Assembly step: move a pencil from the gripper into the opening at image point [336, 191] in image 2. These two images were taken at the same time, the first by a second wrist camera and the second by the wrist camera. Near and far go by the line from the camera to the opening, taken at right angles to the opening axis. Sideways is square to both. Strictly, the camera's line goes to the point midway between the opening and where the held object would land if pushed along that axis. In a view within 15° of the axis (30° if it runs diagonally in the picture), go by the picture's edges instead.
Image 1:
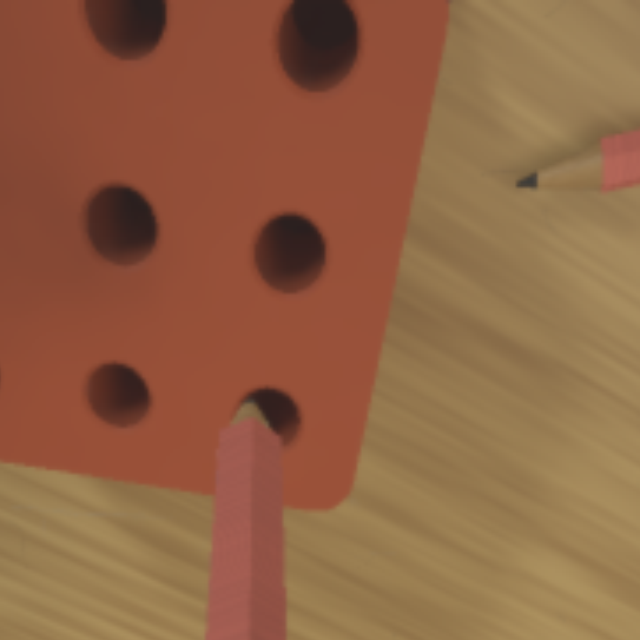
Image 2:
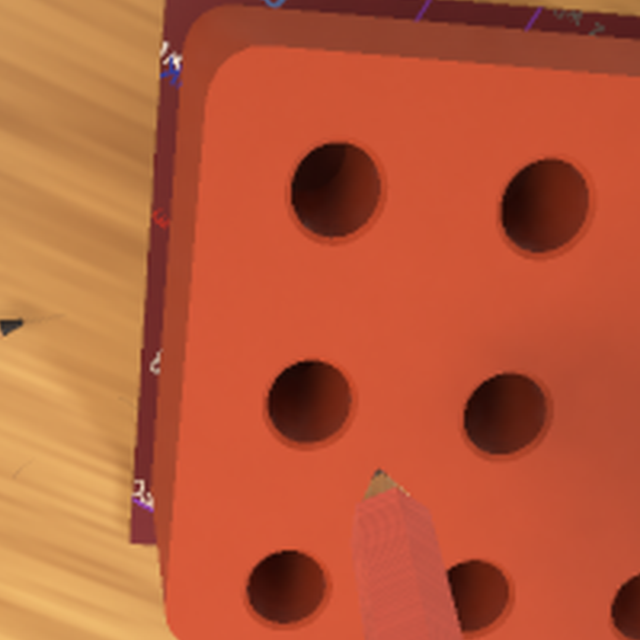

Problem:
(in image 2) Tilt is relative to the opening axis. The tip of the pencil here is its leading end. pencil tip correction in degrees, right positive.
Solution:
-5.0

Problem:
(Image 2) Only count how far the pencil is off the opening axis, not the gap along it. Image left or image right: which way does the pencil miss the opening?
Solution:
Image left

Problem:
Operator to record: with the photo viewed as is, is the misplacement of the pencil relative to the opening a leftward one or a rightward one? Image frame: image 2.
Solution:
Leftward

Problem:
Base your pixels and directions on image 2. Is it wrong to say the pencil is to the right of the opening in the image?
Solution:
Yes

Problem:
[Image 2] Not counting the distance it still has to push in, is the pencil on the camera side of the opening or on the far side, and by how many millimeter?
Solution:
On the far side, 23 mm.

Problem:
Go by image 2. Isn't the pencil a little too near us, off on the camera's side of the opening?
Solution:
No
